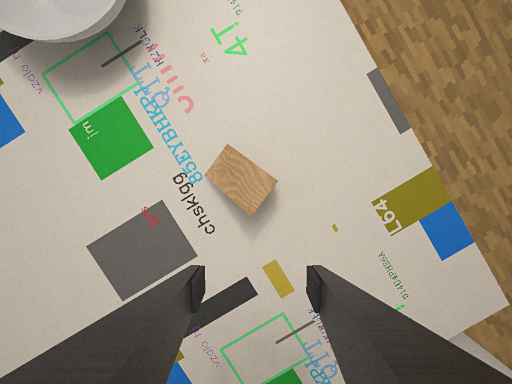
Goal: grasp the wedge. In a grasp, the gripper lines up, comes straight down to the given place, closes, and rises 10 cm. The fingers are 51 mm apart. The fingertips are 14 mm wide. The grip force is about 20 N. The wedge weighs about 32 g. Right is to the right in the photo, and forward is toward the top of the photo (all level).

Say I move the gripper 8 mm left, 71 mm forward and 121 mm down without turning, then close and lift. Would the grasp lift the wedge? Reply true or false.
false

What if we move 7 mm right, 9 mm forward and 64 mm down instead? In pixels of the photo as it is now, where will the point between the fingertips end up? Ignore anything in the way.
[265, 233]

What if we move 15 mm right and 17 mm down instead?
[282, 268]

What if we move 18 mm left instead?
[220, 278]

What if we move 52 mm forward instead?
[255, 175]
